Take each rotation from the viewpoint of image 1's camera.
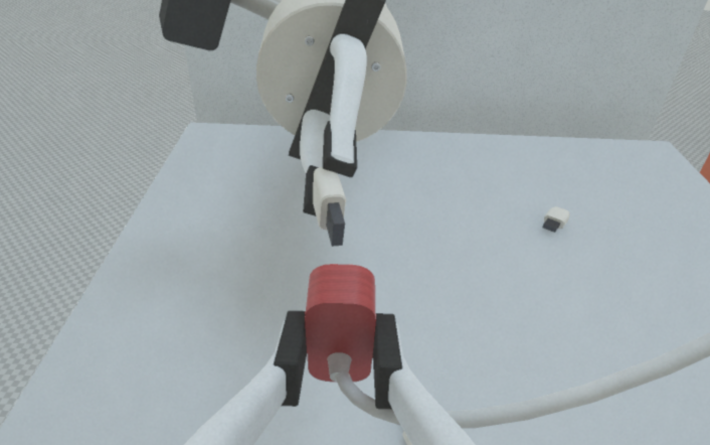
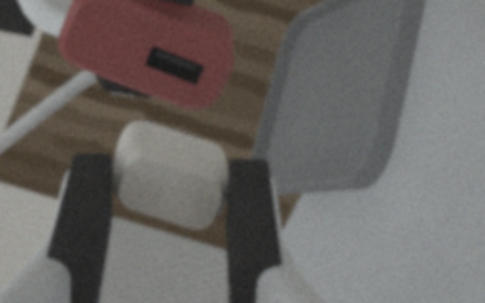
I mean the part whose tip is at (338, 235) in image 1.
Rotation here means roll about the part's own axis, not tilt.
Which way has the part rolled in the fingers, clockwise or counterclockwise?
Counterclockwise
